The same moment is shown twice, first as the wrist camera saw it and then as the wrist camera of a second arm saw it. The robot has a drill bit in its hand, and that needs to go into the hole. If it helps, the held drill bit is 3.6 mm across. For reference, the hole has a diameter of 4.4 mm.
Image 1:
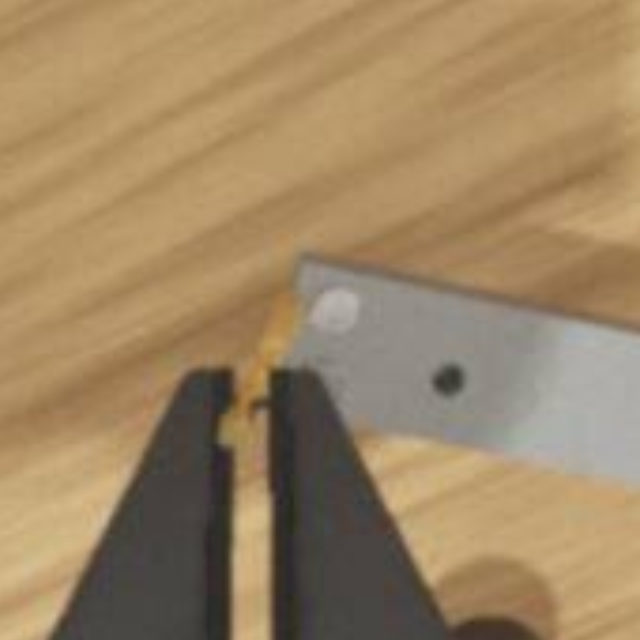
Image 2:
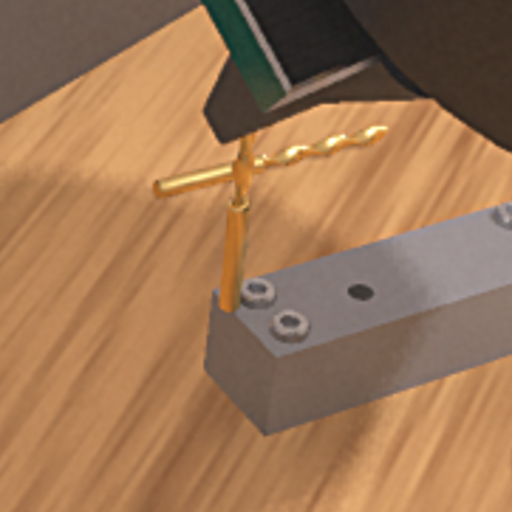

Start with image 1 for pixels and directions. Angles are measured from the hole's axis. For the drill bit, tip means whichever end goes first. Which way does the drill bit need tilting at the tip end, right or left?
Left
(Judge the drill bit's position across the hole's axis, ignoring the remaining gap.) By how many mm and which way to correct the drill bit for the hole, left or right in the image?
20 mm right
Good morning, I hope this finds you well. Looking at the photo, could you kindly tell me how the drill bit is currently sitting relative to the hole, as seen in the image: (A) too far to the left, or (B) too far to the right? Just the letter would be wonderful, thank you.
A
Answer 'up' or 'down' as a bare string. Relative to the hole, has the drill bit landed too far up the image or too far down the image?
up
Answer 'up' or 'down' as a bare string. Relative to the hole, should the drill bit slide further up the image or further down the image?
down
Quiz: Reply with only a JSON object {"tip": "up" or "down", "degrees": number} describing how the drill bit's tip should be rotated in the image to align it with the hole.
{"tip": "down", "degrees": 5}
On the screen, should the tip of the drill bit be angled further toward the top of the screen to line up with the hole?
No
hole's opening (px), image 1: (448, 380)
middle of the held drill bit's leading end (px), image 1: (294, 303)
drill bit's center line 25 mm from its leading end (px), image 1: (271, 356)
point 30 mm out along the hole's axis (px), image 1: (492, 438)
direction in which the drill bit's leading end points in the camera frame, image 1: [0.14, -0.35, 0.93]
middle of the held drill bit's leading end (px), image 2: (229, 305)
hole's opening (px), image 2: (360, 292)
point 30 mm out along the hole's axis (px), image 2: (388, 138)
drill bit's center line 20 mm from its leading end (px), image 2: (238, 217)
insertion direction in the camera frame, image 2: [-0.04, 0.73, 0.69]
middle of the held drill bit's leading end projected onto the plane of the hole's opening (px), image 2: (229, 307)
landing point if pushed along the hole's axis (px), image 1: (294, 302)
